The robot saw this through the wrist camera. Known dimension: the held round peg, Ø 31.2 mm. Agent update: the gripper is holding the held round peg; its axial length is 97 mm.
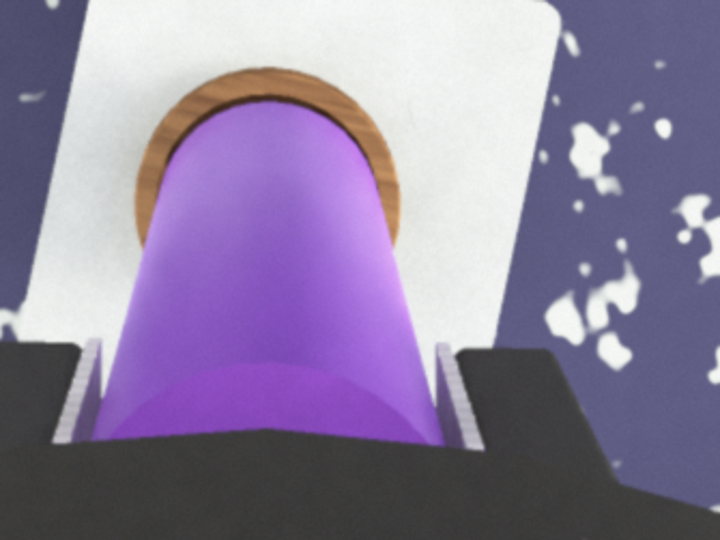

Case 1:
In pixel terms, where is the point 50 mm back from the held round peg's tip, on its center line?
[268, 342]
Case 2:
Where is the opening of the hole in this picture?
[267, 206]
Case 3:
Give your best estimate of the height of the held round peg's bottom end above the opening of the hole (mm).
10 mm
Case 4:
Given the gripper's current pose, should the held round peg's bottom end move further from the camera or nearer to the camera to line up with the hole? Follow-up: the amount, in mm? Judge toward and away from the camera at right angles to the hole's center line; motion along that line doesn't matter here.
Further, 2 mm
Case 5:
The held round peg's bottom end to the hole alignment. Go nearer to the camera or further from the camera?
Further
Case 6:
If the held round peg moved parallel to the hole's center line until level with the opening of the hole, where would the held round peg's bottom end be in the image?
[269, 194]
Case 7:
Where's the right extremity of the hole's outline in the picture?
[379, 210]
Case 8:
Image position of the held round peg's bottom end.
[268, 213]
